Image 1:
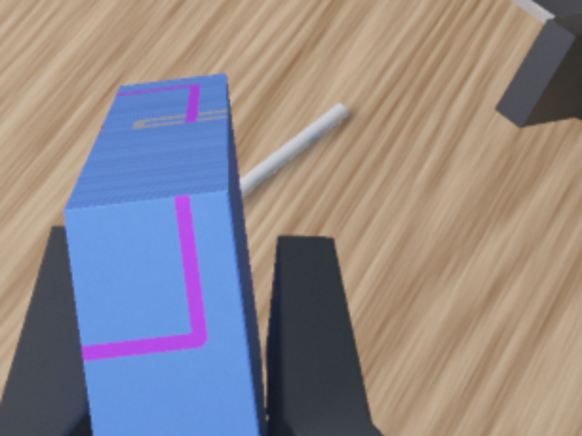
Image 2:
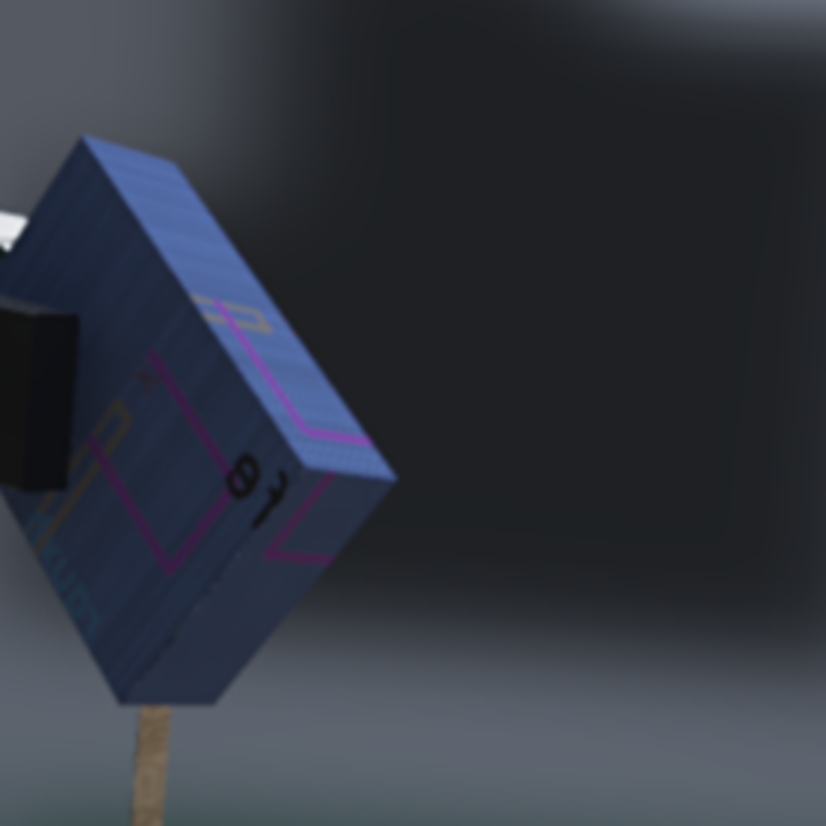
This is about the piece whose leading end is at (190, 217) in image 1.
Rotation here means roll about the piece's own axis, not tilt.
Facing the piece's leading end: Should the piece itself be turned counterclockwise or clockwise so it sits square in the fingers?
Counterclockwise

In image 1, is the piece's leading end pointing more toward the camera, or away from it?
Away

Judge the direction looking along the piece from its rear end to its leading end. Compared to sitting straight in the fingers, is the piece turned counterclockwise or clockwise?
Counterclockwise

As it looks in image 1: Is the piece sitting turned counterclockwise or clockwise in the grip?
Counterclockwise
